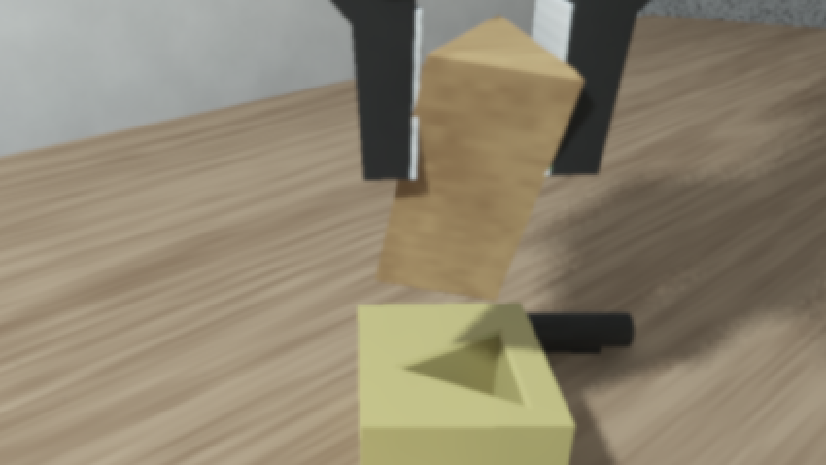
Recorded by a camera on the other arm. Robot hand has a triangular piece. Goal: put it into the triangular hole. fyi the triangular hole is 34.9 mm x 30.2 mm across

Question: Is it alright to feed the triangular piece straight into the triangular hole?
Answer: No. Swing the triangular piece's tail end 11° left and 12° to the far side, pivoting on its tip. Turn it 26° clockwise, as seen from its tail end. Shift the triangular piece 11.8 mm right and 8.0 mm to the far side. Then guide it straight in.
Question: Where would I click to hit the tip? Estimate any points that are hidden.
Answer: x=434, y=271
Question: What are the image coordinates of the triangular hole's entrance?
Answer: x=474, y=365
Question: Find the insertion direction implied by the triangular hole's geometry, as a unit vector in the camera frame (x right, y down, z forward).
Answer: [0.04, 0.86, 0.50]
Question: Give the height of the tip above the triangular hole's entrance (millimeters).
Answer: 31.7 mm
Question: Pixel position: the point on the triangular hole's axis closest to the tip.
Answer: x=483, y=259
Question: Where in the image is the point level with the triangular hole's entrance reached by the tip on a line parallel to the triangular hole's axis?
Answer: x=428, y=378
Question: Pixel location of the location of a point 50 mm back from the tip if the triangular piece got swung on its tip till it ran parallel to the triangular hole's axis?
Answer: x=445, y=56
